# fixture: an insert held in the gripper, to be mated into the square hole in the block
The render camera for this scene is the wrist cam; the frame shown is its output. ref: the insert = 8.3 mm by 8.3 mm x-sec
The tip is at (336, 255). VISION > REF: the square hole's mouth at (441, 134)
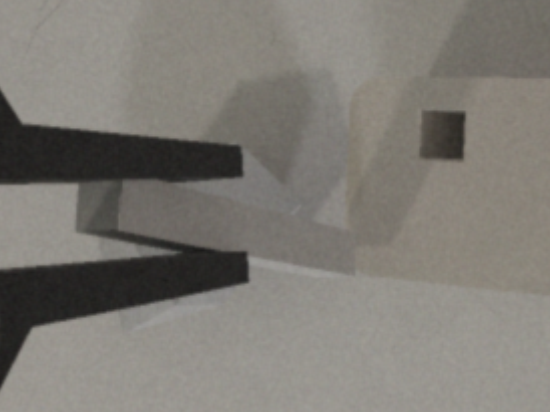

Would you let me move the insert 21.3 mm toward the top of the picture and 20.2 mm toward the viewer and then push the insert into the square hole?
No. Tilt the insert's tail end 10.0 degrees toward the bottom of the picture, pivoting on its tip. Roll it 7.4 degrees clockwise, as seen from its tail end. Then make that move, and guide it straight in.
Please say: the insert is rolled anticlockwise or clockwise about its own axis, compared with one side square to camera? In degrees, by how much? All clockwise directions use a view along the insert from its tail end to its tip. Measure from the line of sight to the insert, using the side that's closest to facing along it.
12.3 degrees anticlockwise
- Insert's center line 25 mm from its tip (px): (265, 239)
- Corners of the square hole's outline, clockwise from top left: (420, 109), (464, 110), (462, 160), (418, 158)
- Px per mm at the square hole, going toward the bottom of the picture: 5.4
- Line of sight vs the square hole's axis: 24.5 degrees
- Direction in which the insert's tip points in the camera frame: [0.60, 0.21, 0.77]
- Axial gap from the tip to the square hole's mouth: 6.5 mm
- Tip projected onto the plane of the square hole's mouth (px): (353, 252)
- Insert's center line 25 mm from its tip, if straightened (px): (263, 265)
